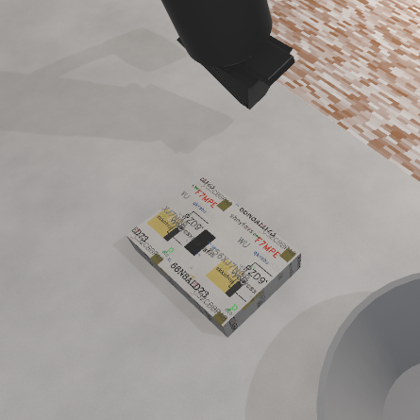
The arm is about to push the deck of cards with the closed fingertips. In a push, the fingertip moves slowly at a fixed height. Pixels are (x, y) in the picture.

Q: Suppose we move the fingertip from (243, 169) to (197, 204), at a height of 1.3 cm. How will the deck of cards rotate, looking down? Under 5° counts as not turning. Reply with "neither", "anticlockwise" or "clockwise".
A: anticlockwise
